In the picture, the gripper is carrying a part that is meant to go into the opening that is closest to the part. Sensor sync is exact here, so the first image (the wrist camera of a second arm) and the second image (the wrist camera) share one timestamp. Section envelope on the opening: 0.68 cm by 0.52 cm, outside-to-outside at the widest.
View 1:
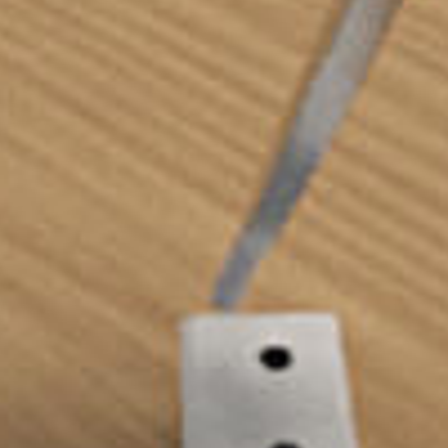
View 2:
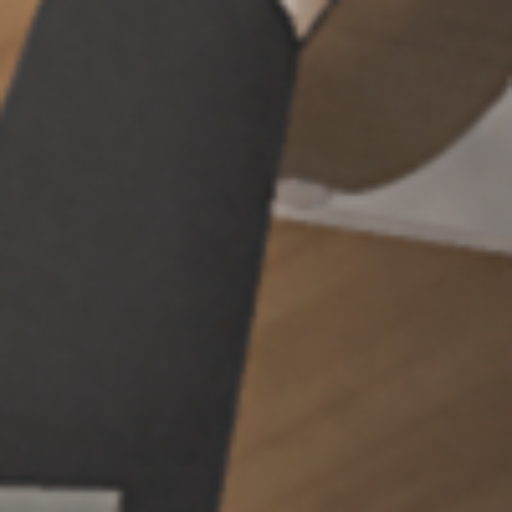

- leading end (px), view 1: (223, 301)
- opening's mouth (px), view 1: (275, 358)
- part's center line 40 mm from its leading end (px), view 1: (337, 62)
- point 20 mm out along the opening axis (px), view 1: (278, 236)
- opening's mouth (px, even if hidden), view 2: (308, 58)
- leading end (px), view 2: (296, 179)
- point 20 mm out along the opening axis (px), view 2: (297, 104)
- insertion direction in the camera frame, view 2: [-0.01, -0.11, 0.99]
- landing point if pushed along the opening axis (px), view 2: (302, 151)
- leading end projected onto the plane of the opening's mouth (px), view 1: (223, 361)
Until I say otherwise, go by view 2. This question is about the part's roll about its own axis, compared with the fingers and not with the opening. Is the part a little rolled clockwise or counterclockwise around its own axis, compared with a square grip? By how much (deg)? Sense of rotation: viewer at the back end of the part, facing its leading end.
clockwise, 10°
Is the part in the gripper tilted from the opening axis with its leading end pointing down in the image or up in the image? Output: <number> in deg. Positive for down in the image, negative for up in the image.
19
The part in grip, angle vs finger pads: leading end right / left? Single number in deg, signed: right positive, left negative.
-12
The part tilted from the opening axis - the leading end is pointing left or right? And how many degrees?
left, 8°
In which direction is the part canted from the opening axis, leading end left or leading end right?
left
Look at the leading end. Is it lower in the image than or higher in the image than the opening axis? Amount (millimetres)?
lower, 7.4 mm
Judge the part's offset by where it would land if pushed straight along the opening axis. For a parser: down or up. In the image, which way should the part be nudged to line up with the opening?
up
